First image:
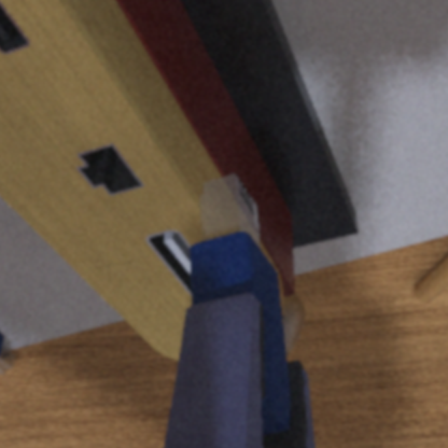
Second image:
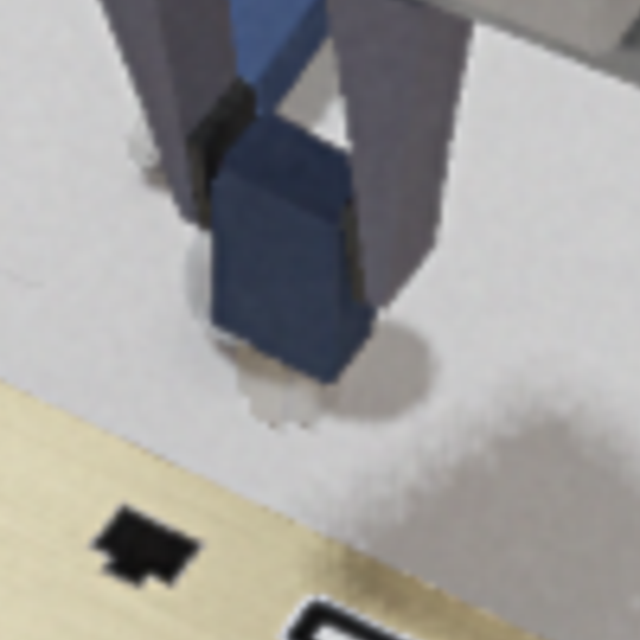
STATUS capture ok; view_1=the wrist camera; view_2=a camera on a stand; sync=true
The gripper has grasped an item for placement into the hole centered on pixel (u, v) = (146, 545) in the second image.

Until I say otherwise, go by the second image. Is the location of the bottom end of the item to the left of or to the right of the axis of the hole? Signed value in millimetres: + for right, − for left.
21
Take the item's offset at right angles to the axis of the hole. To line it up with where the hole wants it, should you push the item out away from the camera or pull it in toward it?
Pull in
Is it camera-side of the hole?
No.
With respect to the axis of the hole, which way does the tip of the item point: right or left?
Left
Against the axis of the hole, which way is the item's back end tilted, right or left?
Right
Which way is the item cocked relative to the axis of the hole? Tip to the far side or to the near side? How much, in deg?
3 degrees to the far side
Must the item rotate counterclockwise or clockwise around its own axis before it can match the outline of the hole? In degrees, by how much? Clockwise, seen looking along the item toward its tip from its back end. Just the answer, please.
0 degrees
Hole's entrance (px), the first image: (111, 170)
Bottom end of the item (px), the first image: (230, 193)
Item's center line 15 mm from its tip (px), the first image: (235, 259)
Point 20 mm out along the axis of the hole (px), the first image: (100, 248)
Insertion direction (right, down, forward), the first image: [0.00, -0.84, 0.55]
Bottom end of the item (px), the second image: (288, 395)
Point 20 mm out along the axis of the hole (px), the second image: (127, 452)
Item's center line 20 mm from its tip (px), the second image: (293, 302)
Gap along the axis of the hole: 8 mm
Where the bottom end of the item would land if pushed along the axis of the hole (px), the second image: (293, 433)
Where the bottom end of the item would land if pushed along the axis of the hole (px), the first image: (231, 163)
